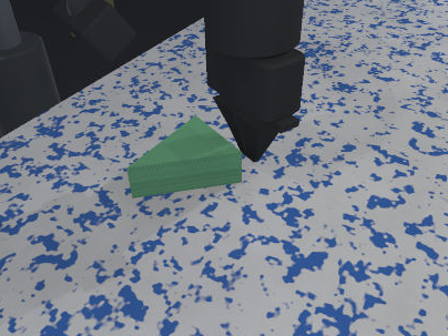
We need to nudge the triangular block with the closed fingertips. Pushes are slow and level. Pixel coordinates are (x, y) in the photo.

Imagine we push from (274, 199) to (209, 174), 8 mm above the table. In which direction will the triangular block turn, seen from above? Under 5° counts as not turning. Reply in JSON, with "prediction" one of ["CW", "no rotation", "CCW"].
{"prediction": "CCW"}
